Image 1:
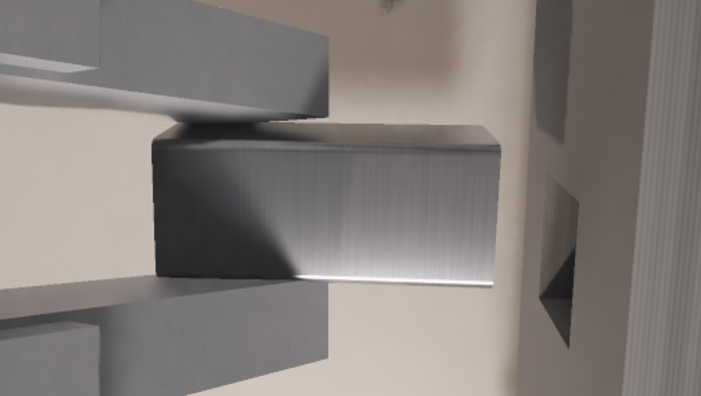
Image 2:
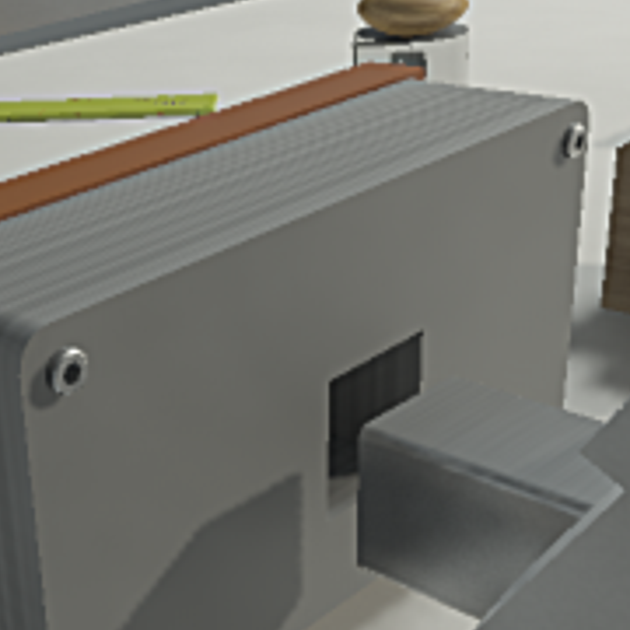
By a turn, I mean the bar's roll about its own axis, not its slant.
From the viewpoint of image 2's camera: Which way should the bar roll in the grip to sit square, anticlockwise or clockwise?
Anticlockwise
